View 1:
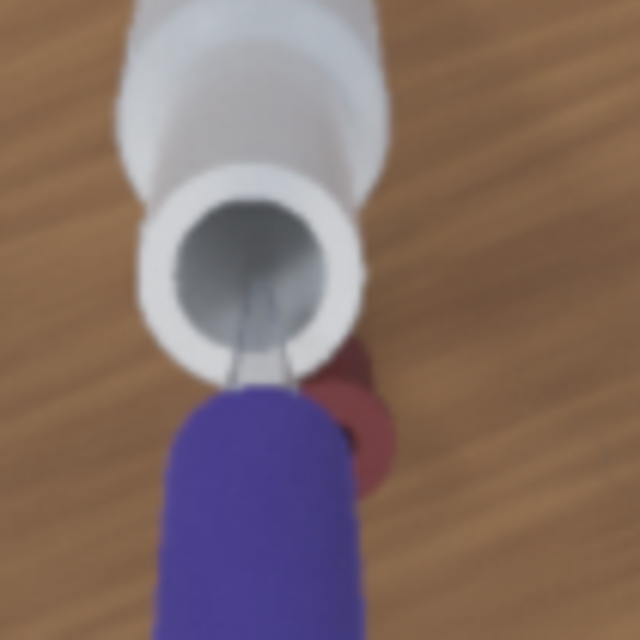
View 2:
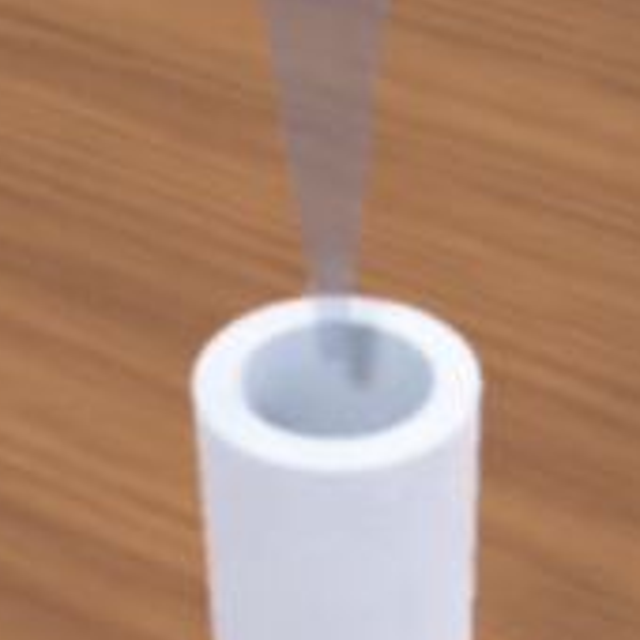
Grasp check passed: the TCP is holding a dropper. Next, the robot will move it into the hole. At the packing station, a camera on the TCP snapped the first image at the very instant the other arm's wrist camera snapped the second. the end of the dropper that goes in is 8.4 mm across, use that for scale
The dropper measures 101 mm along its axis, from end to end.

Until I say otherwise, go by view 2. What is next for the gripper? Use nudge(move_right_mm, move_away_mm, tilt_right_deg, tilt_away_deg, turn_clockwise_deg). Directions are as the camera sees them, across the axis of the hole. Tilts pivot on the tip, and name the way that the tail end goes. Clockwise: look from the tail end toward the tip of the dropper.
nudge(0.3, -0.9, 0, 0, 0)
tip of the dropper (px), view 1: (260, 285)
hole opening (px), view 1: (250, 275)
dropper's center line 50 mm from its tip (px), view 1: (259, 626)
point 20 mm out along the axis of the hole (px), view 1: (248, 386)
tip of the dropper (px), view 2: (332, 354)
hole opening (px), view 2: (336, 379)
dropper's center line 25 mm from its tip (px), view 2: (323, 7)
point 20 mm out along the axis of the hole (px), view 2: (330, 113)
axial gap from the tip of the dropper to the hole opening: 1 mm
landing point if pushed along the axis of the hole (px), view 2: (332, 371)
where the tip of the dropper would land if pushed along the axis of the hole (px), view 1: (260, 278)
